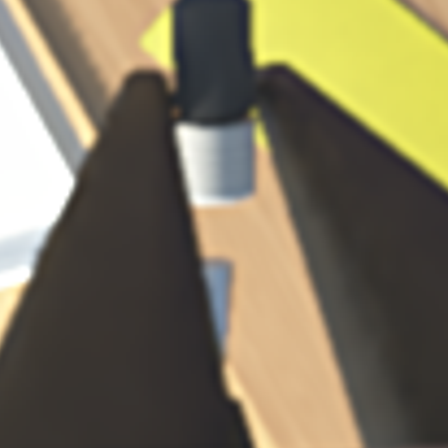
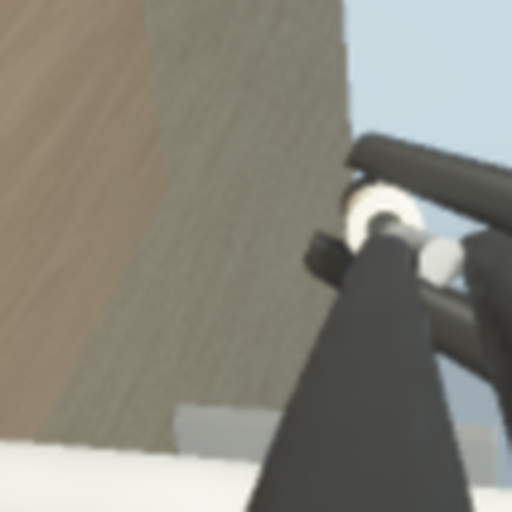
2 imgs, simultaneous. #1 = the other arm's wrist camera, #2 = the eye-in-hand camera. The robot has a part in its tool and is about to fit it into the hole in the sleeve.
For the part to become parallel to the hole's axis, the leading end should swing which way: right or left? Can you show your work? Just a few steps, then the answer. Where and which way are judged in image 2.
Leading end at [398, 241]
20 mm back along its center line: [426, 254]
If it were straight, that would be at [410, 264]
The difference has a component of 16.3 px right
At about 7.37 px/mm, that's 16.3 / 7.37 = 2.2 mm
Its rear end leans asin(2.2 / 20) = 6° that way, so its leading end points left
So: Right

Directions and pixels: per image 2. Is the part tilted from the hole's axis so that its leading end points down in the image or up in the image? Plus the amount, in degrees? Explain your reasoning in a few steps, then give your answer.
Leading end at [398, 241]
20 mm back along its center line: [426, 254]
If it were straight, that would be at [410, 264]
The difference has a component of 9.5 px up in the image
At about 7.22 px/mm, that's 9.5 / 7.22 = 1.3 mm
Its rear end leans asin(1.3 / 20) = 4° that way, so its leading end points down in the image
So: Down, 4°

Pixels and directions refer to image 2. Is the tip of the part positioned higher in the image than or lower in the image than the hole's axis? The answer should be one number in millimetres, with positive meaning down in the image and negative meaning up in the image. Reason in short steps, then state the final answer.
Leading end at [398, 241], hole at [384, 230]
Gap along the axis ≈ 9.9 mm
Pushed straight in, it lands at [393, 231]
Its miss has a component of 1.0 px down in the image
Scale that way ≈ 6.28 px/mm
Offset = 1.0 / 6.28 = 0.2 mm
So: +0.2
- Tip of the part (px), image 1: [214, 261]
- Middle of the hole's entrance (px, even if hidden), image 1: [215, 192]
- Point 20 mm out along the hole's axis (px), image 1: [217, 324]
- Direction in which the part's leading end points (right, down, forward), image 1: [0.07, -0.99, -0.10]
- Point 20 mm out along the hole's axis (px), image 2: [394, 251]
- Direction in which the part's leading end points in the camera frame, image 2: [-0.13, -0.04, 0.99]
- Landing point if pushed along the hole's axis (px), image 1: [213, 195]
